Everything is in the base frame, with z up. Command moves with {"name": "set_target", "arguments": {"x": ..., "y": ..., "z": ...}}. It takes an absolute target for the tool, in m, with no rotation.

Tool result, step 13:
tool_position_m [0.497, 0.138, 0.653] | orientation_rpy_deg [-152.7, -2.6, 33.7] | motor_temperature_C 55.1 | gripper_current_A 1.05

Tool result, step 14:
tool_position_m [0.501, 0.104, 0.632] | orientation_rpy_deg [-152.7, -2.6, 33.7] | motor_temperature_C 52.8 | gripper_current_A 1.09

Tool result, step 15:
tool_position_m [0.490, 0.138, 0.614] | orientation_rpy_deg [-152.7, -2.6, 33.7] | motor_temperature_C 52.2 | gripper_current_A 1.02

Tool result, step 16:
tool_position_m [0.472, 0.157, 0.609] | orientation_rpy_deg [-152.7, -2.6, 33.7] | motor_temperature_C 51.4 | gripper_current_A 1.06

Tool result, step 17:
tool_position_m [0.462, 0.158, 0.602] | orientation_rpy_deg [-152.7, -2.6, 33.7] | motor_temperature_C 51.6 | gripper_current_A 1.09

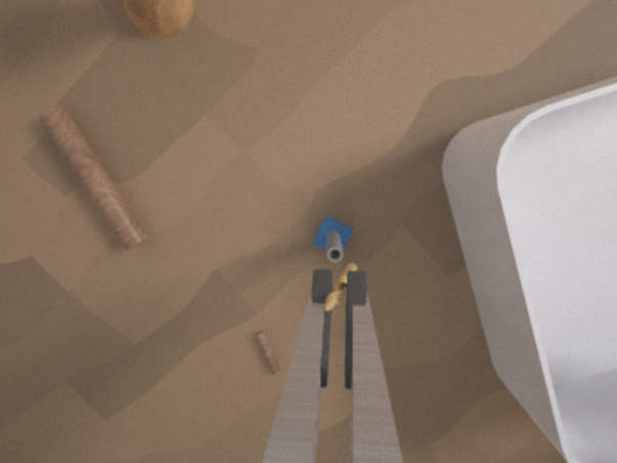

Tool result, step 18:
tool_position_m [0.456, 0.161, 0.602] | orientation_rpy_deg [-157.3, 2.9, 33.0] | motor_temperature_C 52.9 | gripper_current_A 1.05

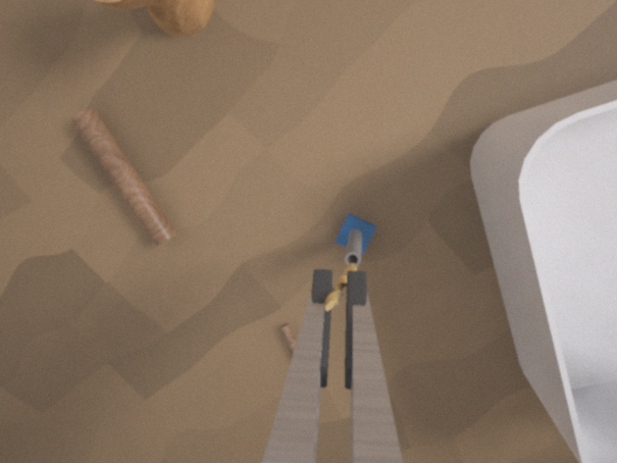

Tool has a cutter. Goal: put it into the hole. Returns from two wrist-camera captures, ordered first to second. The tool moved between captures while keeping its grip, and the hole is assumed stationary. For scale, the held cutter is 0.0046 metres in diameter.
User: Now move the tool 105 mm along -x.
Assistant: {"name": "set_target", "arguments": {"x": 0.351, "y": 0.161, "z": 0.602}}
